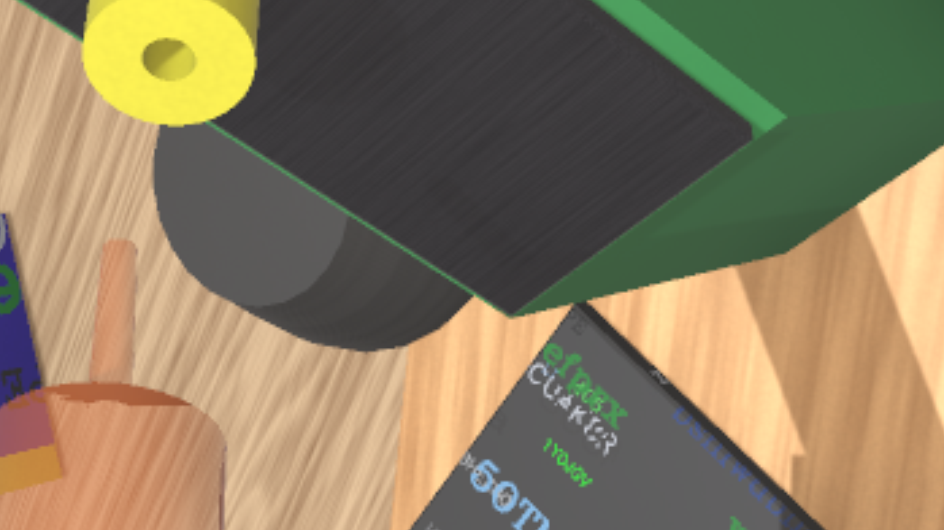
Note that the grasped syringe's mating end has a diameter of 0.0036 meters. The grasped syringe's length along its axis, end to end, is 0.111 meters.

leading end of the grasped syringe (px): (120, 248)
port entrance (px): (168, 59)
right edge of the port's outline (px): (195, 63)
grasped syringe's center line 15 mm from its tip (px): (109, 404)
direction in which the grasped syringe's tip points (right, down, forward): [0.00, -0.86, 0.51]
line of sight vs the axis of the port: 40 degrees
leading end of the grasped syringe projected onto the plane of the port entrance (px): (138, 90)
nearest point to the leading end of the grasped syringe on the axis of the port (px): (152, 218)

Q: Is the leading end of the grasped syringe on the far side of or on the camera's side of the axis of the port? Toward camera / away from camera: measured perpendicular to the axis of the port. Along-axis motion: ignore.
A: far side

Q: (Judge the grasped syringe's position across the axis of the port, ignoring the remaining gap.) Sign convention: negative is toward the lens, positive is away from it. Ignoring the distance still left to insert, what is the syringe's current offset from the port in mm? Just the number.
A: 3.8

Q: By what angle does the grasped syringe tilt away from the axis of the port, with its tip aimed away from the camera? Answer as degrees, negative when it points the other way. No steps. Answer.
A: -9

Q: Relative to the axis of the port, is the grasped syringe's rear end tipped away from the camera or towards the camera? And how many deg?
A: 9 degrees away

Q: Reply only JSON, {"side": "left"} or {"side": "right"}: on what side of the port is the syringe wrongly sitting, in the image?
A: {"side": "left"}

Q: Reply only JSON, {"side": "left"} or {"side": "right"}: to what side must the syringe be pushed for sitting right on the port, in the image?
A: {"side": "right"}

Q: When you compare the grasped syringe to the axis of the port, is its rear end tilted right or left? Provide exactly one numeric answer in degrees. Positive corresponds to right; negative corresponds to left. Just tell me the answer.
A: +2

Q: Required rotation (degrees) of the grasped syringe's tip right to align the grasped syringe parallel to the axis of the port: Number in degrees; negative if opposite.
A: +2
